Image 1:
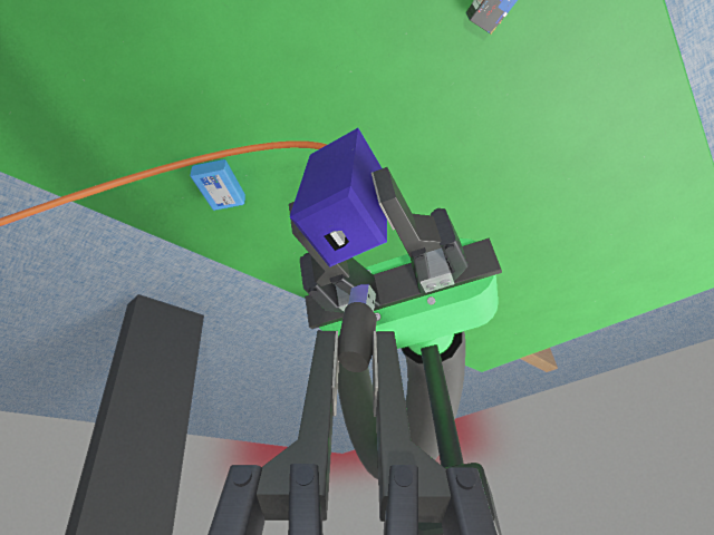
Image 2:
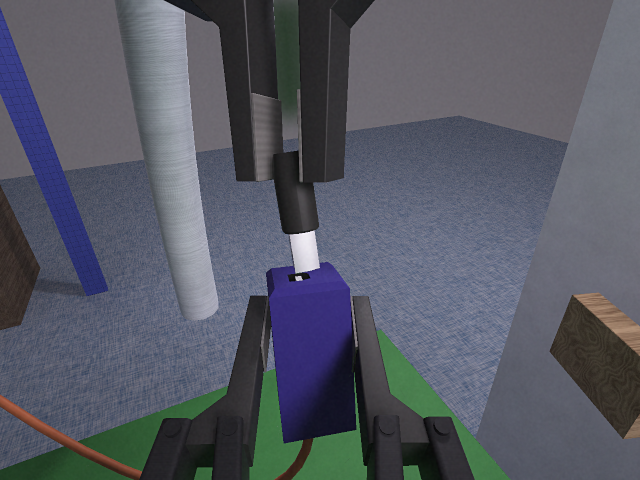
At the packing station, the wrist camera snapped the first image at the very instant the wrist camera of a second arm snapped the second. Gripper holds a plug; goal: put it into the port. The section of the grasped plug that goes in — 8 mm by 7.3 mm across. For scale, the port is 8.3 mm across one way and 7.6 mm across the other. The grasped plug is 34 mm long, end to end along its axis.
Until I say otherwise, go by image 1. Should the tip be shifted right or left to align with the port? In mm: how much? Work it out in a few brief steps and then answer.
Tip at [364, 291], port at [337, 239]
Gap along the axis ≈ 9.6 mm
Pushed straight in, it lands at [365, 275]
Its miss has a component of 31.2 px right
Scale that way ≈ 2.5 px/mm
Offset = 31.2 / 2.5 = 12.5 mm
So: left, 12.5 mm
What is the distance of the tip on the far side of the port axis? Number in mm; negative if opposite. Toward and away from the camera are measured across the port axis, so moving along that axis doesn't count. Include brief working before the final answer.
Image 1: tip at [364, 291], port at [337, 239]
Image 2: tip at [306, 268], port at [298, 276]
Let g be the gap along the axis, d the offset away from image 1's camera, and s the offset to the right in image 1
s ≈ 12.5 mm
In image 1 it looks 18.6 mm out along the axis: 0.59 g + 0.81 d - 0.05 s = 18.6
In image 2 it looks 2.4 mm out along the axis: 0.95 g - 0.28 d - 0.16 s = 2.4
Solving: g = 9.6 mm, d = 16.8 mm
So: 16.8
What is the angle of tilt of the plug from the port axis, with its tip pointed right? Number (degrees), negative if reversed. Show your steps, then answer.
Tip at [364, 291]
30 mm back along its center line: [354, 352]
If it were straight, that would be at [361, 351]
The difference has a component of 6.2 px left
At about 2.94 px/mm, that's 6.2 / 2.94 = 2.1 mm
Its rear end leans asin(2.1 / 30) = 4° that way, so its tip points right
So: 4
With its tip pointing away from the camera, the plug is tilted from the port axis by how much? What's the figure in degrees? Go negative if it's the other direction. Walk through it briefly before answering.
If it were straight, the plug would be seen about 43° from end-on
It's seen about 44° from end-on
Its rear end leans 44 - 43 = 1° away from the camera, so its tip points towards the camera
So: -1
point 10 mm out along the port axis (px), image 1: [334, 255]
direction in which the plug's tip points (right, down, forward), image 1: [0.12, -0.65, 0.75]
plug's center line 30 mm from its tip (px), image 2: [291, 167]
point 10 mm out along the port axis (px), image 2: [296, 250]
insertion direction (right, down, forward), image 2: [0.06, 0.97, 0.23]
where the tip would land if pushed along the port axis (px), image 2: [308, 298]
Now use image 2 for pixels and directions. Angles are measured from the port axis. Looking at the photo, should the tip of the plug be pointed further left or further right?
It should be pointed further left.
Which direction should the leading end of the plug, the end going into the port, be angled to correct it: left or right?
left
